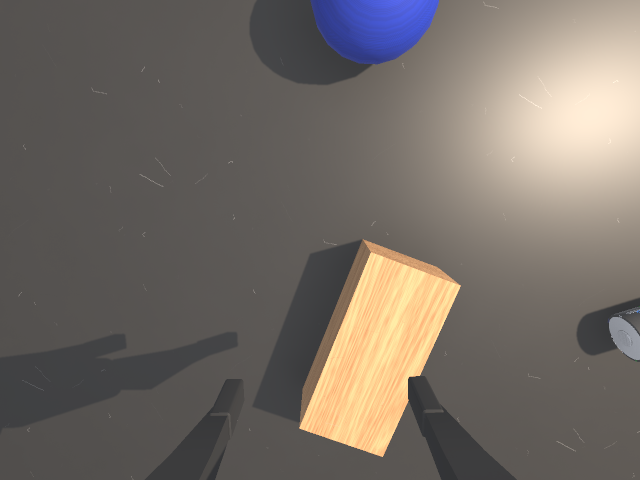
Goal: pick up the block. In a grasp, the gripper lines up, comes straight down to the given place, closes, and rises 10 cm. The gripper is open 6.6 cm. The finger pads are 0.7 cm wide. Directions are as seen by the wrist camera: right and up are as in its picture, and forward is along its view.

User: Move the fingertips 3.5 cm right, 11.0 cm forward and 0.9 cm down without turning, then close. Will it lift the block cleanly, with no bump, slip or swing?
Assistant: No.

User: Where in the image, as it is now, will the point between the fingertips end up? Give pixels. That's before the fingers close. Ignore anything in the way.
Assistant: [373, 339]
